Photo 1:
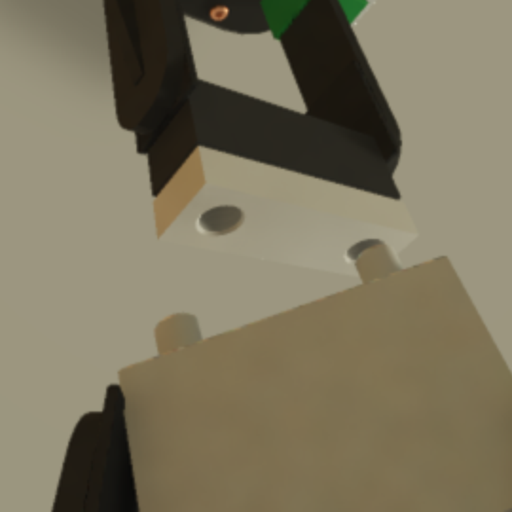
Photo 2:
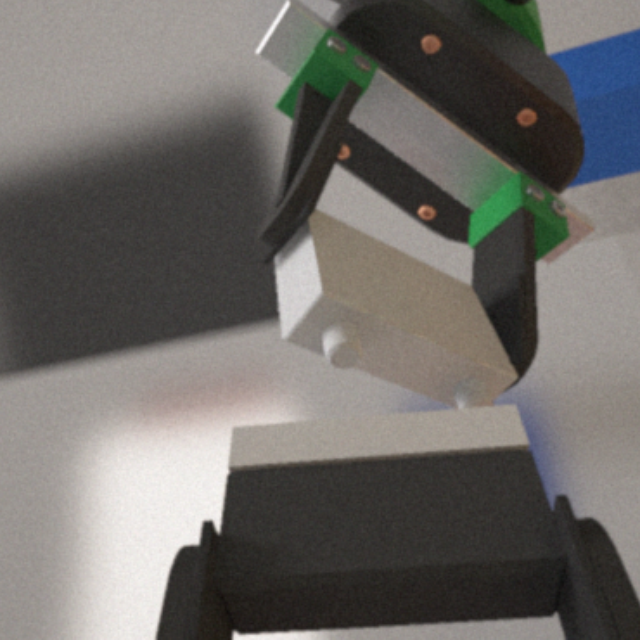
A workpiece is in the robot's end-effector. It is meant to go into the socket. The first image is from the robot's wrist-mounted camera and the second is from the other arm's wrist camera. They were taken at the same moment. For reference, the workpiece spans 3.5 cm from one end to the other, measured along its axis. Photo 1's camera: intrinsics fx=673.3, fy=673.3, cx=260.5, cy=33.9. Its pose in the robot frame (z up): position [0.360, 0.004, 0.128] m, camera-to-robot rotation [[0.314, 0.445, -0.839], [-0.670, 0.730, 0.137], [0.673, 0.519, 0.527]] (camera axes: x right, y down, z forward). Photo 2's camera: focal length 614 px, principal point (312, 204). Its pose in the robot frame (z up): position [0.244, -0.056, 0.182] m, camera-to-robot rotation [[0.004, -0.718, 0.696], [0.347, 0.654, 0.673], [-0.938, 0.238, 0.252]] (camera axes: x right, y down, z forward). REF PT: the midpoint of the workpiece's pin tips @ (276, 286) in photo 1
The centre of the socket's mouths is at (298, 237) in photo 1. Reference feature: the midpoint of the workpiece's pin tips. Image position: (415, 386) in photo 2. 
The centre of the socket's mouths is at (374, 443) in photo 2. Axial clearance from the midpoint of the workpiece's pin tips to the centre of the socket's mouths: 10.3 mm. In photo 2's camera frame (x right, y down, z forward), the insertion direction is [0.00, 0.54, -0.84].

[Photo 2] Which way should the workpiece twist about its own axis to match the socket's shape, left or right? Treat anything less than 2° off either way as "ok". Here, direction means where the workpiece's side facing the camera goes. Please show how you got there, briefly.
Across its leading end, its midline runs from (404, 397) to (425, 375)
Matched to the socket, that would run from (415, 398) to (414, 374)
So it's rolled about 40° right
So: Left
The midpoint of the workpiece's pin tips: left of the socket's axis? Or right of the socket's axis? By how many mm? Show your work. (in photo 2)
Leading end at (415, 386), socket at (374, 443)
Gap along the axis ≈ 10.3 mm
Pushed straight in, it lands at (424, 437)
Its miss has a component of 50.0 px right
Scale that way ≈ 6.23 px/mm
Offset = 50.0 / 6.23 = 8.0 mm
So: 8.0 mm right
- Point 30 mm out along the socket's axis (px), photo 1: (358, 436)
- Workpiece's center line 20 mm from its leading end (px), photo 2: (390, 310)
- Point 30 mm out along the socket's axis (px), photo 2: (361, 315)
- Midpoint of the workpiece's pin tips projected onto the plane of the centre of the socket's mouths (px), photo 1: (260, 226)
